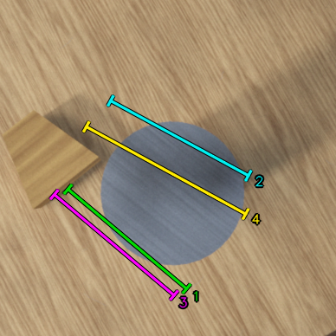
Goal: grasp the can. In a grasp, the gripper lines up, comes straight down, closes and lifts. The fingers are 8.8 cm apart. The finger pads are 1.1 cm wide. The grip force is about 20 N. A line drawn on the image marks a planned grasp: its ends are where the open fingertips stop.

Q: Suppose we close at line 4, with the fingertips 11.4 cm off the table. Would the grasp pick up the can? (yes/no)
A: yes
